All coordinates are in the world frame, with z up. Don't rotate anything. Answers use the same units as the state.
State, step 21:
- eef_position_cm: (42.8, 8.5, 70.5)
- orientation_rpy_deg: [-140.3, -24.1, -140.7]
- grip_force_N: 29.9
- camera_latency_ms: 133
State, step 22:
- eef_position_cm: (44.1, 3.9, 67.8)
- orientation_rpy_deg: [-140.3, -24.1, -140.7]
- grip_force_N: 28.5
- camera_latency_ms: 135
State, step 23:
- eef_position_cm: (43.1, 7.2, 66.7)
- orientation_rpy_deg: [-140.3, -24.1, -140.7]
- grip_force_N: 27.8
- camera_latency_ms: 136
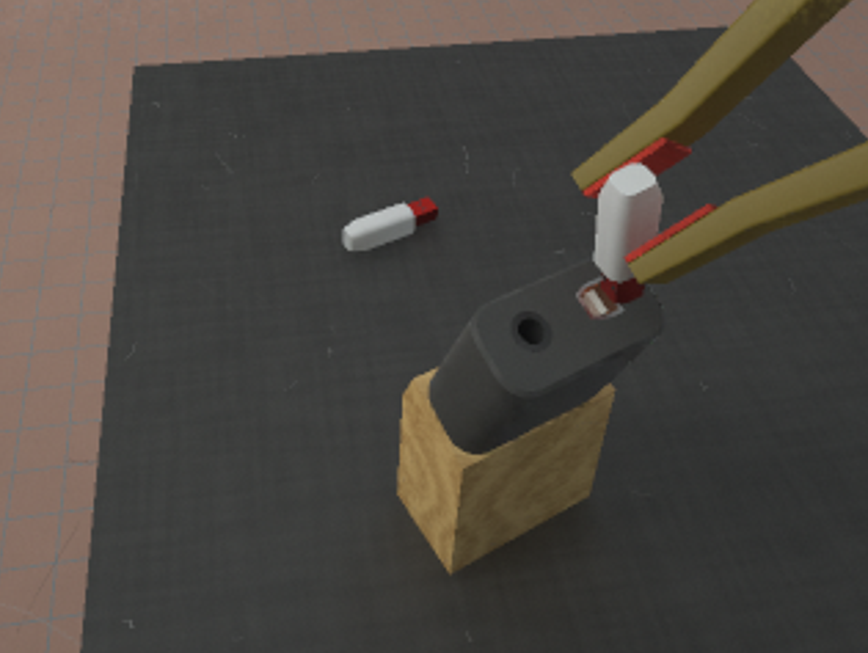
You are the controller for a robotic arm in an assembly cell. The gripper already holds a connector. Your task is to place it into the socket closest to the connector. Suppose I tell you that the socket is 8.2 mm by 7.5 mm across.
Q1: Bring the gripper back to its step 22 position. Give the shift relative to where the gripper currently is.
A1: (1.0, -3.3, 1.1)
